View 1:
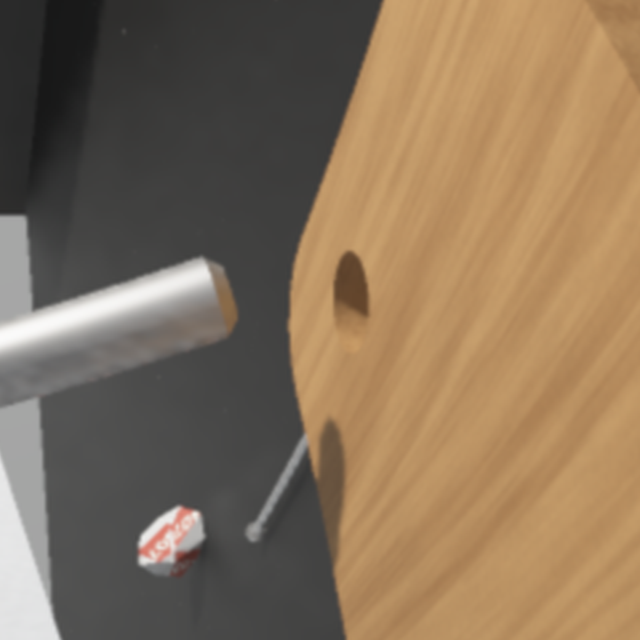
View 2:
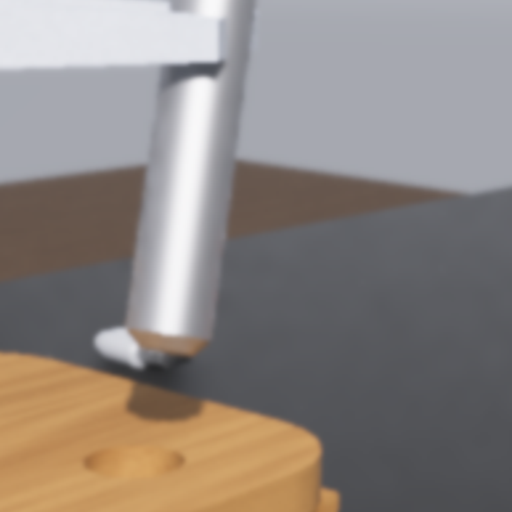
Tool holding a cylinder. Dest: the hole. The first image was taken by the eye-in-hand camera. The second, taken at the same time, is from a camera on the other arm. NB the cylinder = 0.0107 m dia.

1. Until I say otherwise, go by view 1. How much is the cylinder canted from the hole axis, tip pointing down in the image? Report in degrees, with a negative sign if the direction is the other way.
-16
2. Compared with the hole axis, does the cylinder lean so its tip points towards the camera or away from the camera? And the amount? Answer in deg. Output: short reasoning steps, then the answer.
If it were straight, the cylinder would be seen about 75° from end-on
It's seen about 87° from end-on
Its rear end leans 87 - 75 = 12° away from the camera, so its tip points towards the camera
So: 12° towards
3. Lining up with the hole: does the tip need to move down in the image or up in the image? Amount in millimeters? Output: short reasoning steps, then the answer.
Tip at (229, 292), hole at (350, 301)
Gap along the axis ≈ 14.8 mm
Pushed straight in, it lands at (338, 287)
Its miss has a component of 14.9 px up in the image
Scale that way ≈ 7.82 px/mm
Offset = 14.9 / 7.82 = 1.9 mm
So: 1.9 mm down
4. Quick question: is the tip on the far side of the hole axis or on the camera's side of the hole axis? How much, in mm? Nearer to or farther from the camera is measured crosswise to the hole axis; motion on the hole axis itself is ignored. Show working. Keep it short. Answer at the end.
View 1: tip at (229, 292), hole at (350, 301)
View 2: tip at (166, 351), hole at (134, 461)
Let g be the gap along the axis, d the offset away from view 1's camera, and s the offset downward in view 1
s ≈ -1.9 mm
In view 1 it looks 15.3 mm out along the axis: 0.93 g + 0.36 d = 15.3
In view 2 it looks 4.3 mm across the axis (right is positive): 0.99 d - 0.14 s = 4.3
Solving: g = 14.9 mm, d = 4.1 mm
So: 4.1 mm to the far side
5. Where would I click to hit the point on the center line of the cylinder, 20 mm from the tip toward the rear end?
(79, 341)
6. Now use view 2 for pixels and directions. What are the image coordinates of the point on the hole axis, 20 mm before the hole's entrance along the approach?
(130, 308)
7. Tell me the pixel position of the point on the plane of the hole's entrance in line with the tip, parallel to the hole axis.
(168, 463)
